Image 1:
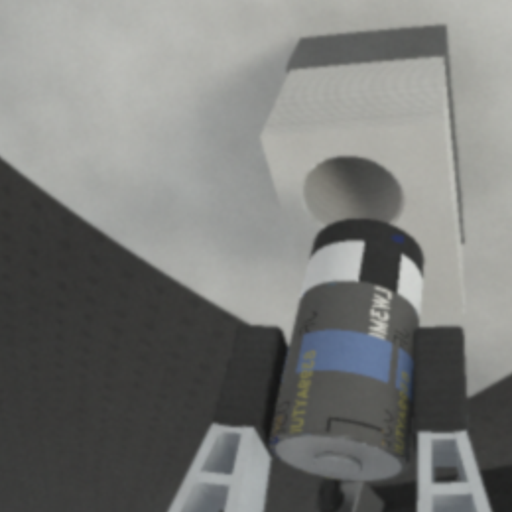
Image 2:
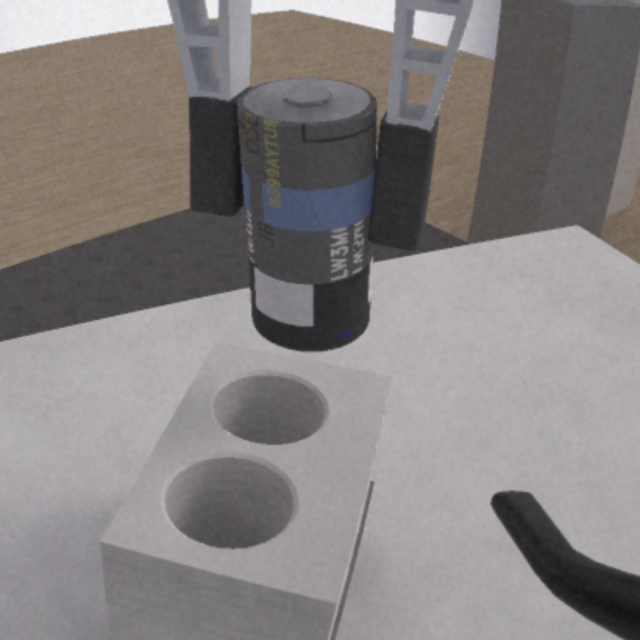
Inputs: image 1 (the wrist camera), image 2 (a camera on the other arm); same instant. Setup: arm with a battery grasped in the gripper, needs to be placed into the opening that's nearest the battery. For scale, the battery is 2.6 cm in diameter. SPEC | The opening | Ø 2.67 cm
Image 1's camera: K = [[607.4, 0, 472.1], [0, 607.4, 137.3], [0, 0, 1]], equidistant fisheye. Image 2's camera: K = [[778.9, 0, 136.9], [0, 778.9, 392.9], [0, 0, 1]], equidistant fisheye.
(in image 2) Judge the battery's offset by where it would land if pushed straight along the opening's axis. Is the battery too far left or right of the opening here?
right
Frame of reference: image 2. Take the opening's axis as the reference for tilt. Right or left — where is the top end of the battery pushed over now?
It is pushed over to the left.
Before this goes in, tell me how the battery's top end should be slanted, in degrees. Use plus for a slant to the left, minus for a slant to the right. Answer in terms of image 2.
-5°
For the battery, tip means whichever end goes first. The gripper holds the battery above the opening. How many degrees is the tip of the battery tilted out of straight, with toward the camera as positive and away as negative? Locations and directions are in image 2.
-5°
